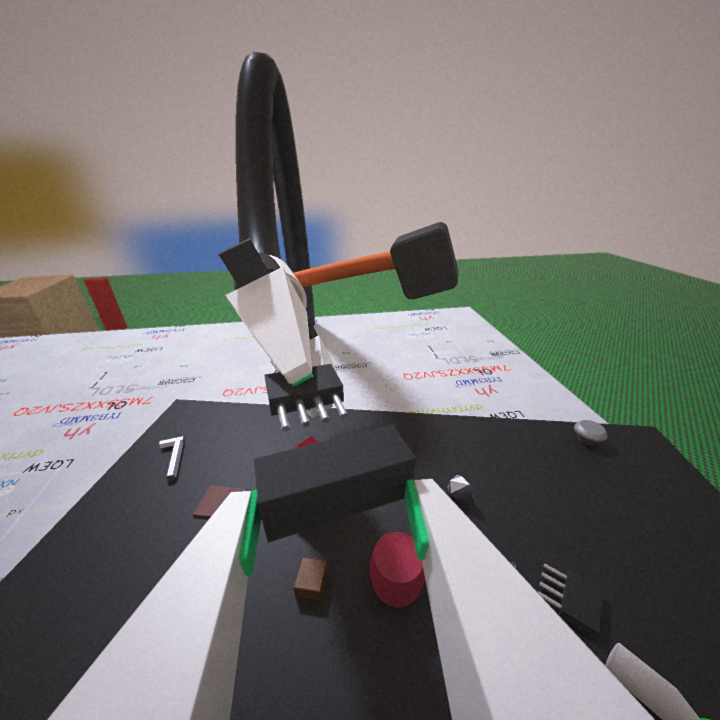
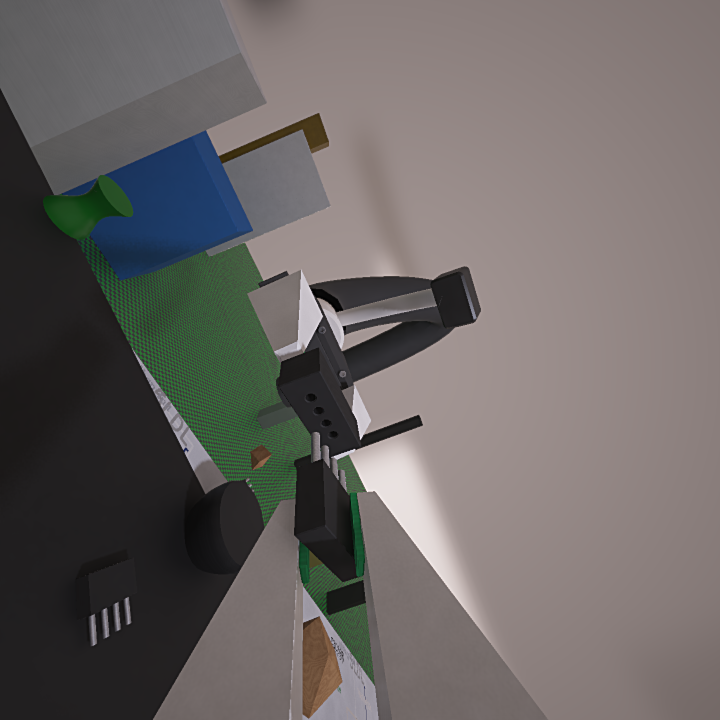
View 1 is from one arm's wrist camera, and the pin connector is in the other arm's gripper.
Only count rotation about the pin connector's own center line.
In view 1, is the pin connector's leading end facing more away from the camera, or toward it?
Toward
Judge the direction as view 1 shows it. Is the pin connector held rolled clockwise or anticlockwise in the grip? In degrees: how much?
22.0° clockwise
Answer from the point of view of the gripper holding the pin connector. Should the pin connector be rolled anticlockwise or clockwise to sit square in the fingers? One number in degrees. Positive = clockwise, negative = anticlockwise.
22.0
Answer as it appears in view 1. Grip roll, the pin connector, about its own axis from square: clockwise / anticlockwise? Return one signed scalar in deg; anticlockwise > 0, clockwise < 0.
-22.0
